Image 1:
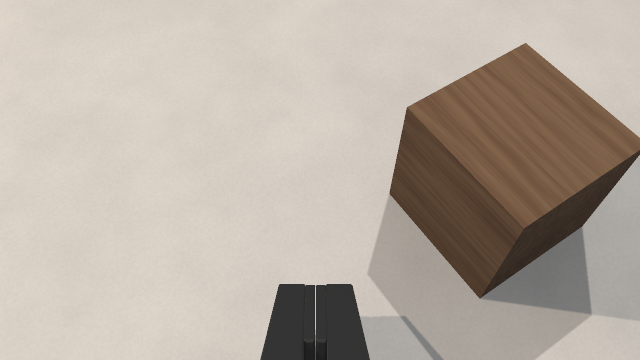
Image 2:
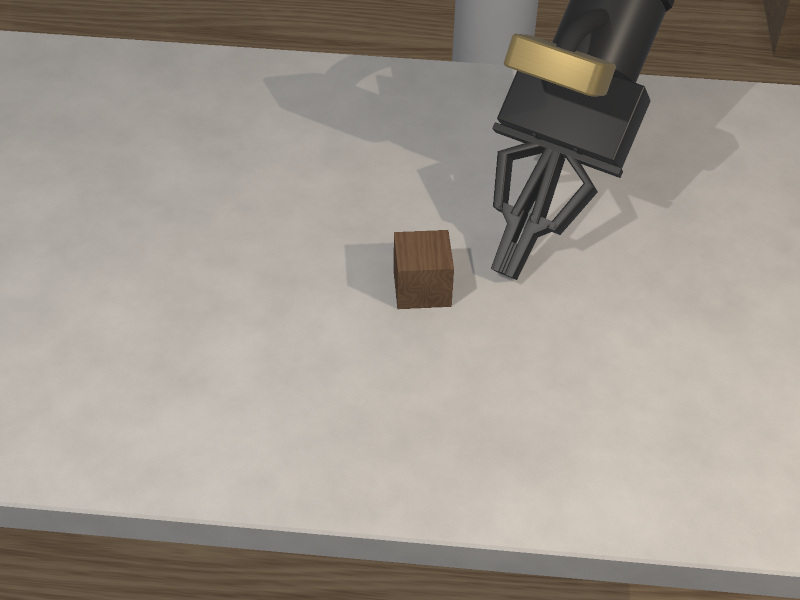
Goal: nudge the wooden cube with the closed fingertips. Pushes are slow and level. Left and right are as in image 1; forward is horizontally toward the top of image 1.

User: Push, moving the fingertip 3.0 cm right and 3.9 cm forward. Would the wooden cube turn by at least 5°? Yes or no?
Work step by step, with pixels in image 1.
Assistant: The push goes from (315, 312) to (419, 185).
In image 1, it goes mostly up.
The center of mass is at (502, 172). Projected to the push's height, it's at (492, 193).
The push's line passes left of the center of mass.
Pushing up, left of the center of mass, turns it clockwise.
Answer: Yes
